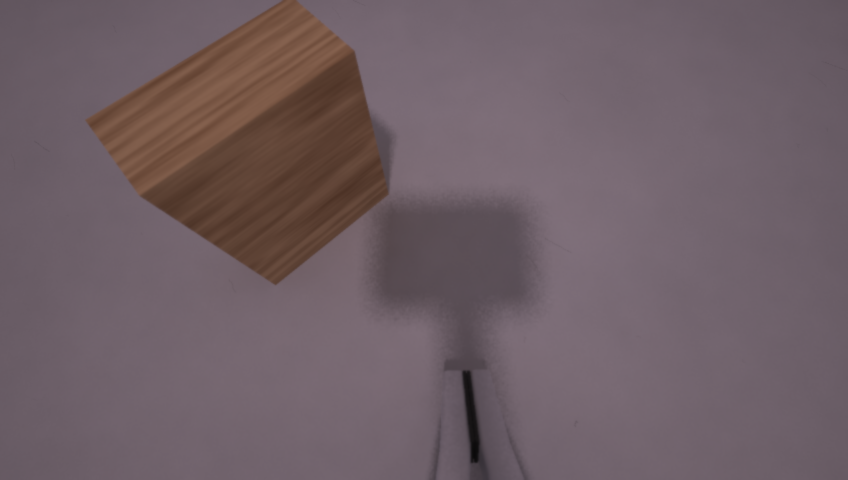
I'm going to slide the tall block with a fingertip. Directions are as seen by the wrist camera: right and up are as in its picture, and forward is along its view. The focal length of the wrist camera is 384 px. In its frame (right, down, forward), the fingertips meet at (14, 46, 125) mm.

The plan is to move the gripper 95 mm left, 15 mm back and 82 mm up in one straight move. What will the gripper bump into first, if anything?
The tall block
